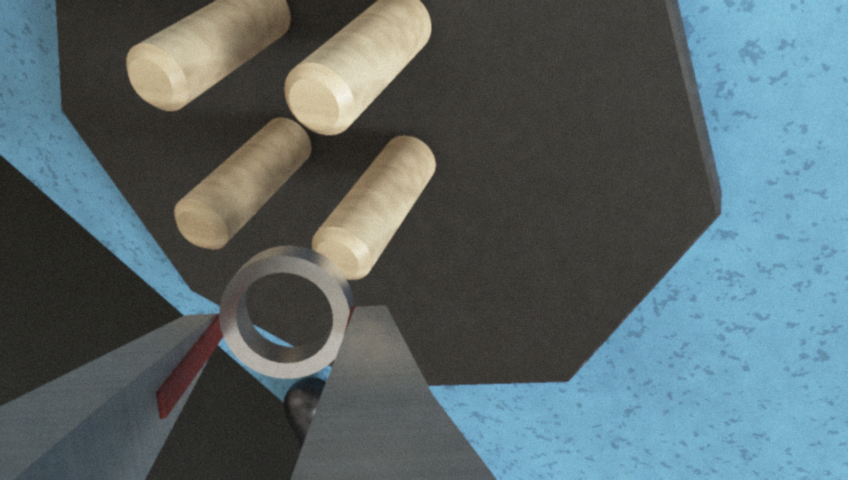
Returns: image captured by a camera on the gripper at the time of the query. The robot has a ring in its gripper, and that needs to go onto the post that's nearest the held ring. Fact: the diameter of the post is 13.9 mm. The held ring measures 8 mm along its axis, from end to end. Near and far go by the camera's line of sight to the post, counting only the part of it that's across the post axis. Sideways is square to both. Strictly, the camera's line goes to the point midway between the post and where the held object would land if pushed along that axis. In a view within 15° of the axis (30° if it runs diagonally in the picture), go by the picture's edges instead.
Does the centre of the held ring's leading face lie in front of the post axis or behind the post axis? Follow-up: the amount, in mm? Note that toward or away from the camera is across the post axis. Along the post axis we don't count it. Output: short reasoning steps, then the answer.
Leading end at (292, 304), post at (337, 259)
Gap along the axis ≈ 14.8 mm
Pushed straight on, it lands at (326, 258)
Its miss has a component of 5.1 px away from the viewer
Scale that way ≈ 3.2 px/mm
Offset = 5.1 / 3.2 = 1.6 mm
So: 1.6 mm behind
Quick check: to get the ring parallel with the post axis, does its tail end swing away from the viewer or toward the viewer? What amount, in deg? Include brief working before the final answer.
If it were straight, the ring would be seen about 53° from end-on
It's seen about 22° from end-on
Its tail end leans 53 - 22 = 31° toward the viewer, so its leading end points away from the viewer
So: 31 degrees away
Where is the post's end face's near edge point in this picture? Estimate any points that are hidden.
(347, 246)
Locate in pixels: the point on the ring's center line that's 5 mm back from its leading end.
(287, 313)
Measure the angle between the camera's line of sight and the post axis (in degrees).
48
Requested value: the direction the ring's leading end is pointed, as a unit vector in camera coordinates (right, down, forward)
[-0.02, -0.24, 0.97]
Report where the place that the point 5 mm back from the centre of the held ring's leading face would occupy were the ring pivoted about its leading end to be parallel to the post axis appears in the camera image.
(279, 321)
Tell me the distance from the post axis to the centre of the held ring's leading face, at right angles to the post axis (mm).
2.5
